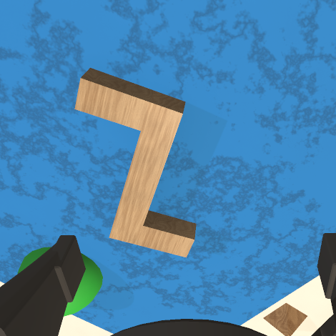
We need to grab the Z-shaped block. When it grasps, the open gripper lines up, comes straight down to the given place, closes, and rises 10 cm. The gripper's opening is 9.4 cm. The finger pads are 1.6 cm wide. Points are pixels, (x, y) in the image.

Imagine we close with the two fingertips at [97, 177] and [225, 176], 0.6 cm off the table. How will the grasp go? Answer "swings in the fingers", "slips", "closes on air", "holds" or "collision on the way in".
holds
